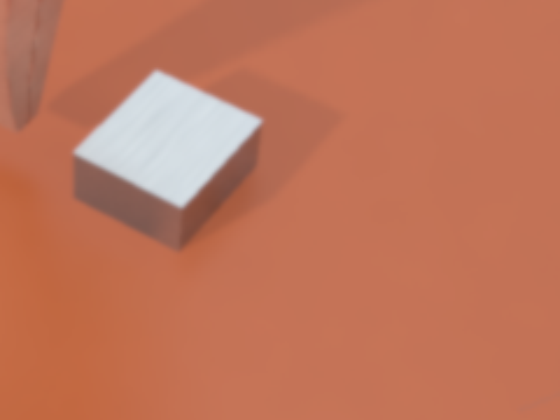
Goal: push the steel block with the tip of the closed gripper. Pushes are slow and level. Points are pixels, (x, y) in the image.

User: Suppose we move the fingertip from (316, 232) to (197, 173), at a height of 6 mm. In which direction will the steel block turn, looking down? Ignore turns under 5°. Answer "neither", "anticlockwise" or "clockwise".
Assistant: neither
